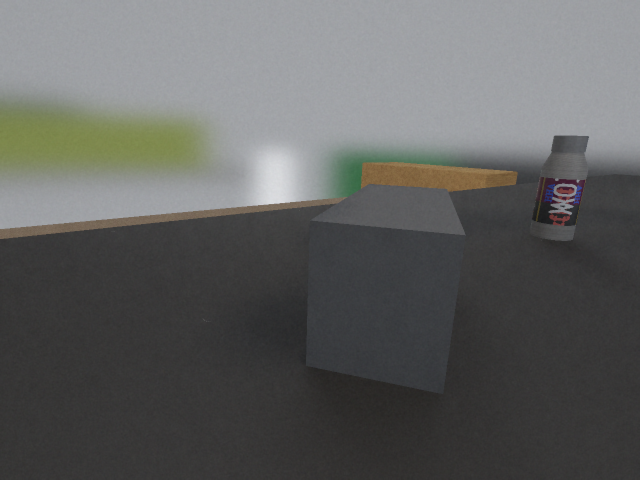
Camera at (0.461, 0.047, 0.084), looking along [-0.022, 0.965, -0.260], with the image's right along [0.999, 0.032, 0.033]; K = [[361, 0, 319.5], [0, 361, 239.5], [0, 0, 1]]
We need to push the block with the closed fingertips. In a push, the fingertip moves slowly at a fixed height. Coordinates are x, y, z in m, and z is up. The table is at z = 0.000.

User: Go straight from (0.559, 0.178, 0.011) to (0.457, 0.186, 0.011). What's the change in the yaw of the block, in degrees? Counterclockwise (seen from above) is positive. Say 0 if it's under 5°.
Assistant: -40
